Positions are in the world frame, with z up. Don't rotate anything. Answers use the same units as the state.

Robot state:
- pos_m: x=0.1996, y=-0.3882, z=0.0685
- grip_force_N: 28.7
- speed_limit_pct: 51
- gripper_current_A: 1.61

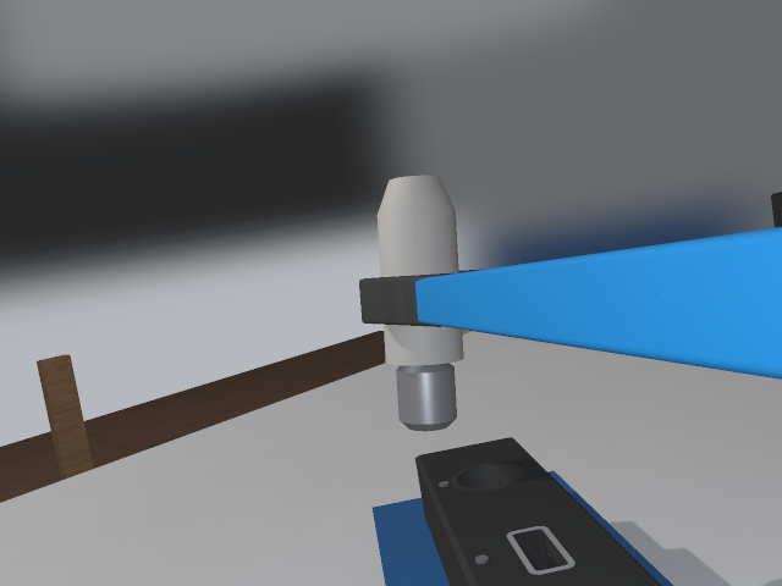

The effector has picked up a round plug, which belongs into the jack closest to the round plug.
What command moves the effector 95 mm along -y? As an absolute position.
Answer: x=0.1996, y=-0.4832, z=0.0685
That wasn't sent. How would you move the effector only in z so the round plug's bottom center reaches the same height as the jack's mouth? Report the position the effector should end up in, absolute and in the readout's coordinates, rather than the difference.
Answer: x=0.1996, y=-0.3882, z=0.0575
